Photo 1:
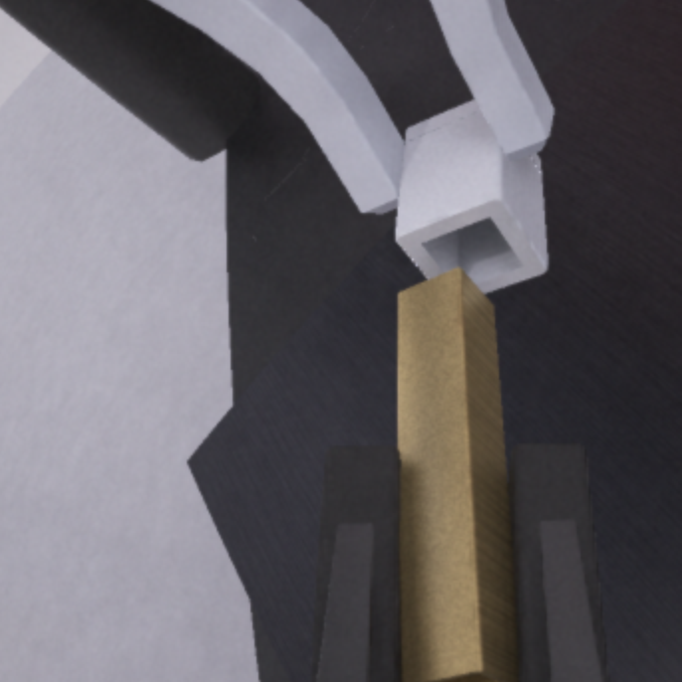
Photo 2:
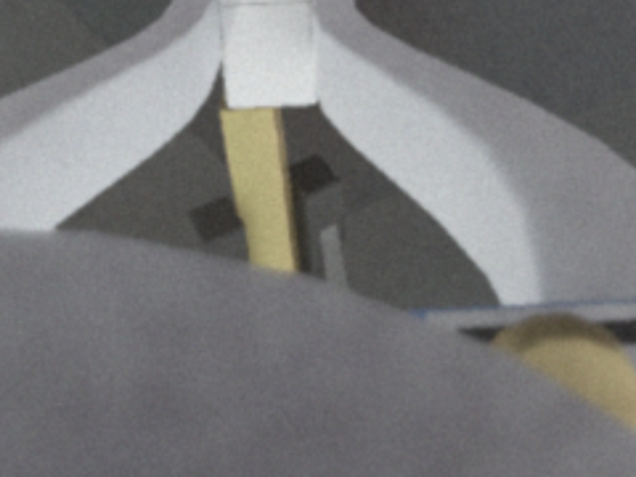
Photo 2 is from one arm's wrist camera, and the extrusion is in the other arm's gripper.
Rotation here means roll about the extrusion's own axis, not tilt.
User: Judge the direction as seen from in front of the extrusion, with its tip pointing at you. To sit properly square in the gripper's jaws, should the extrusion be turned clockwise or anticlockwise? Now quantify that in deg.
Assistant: Anticlockwise, 30.2°
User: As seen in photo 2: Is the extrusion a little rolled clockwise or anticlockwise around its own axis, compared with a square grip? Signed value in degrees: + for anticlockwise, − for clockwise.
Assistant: -30.2
